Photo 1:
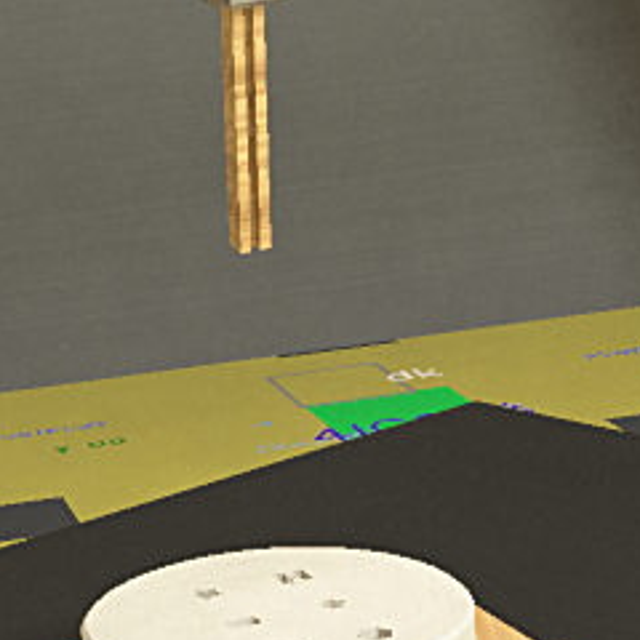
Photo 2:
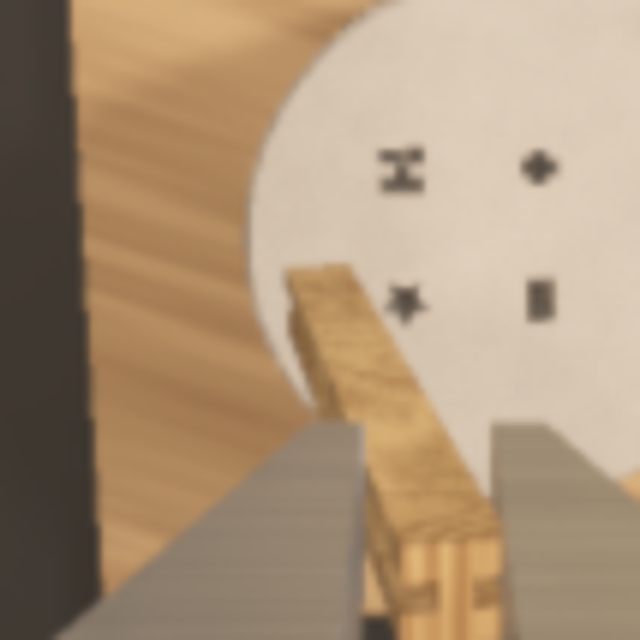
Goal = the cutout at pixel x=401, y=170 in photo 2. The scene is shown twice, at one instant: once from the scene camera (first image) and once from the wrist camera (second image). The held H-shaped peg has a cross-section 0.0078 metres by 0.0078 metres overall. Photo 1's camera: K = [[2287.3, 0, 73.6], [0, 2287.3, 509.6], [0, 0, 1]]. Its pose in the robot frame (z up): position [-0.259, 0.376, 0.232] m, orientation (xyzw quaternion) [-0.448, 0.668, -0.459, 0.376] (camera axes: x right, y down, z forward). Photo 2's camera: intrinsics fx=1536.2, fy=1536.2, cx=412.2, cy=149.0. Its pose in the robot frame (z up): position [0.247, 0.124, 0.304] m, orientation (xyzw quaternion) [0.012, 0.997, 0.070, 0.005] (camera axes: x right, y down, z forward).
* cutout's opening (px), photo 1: [292, 576]
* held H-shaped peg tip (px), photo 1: [249, 245]
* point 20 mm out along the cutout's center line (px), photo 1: [287, 501]
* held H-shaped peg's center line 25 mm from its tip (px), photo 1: [246, 148]
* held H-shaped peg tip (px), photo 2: [317, 296]
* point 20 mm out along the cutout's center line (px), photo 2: [399, 189]
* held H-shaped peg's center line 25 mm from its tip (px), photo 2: [347, 360]
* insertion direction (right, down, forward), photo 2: [0.01, -0.14, 0.99]
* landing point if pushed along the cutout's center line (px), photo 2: [351, 182]
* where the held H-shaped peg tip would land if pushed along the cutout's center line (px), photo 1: [272, 568]
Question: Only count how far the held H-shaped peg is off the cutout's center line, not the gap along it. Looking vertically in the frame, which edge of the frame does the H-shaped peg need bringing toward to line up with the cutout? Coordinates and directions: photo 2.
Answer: The top edge
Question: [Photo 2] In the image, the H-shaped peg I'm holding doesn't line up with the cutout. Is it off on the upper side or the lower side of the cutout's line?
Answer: lower
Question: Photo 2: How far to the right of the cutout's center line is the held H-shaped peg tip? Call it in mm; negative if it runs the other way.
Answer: -9
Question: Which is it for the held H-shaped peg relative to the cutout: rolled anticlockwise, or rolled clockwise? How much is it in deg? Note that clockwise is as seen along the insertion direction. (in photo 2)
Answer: Hard to tell from this view: probably between 7° clockwise and 25° anticlockwise. I'd look again from closer, or from another side.
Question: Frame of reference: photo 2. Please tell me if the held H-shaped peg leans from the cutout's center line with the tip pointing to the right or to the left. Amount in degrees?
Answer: 11° left
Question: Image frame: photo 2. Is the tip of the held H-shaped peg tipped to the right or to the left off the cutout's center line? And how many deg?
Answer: 11° left
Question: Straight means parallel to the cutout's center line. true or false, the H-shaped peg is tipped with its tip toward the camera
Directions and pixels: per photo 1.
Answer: false
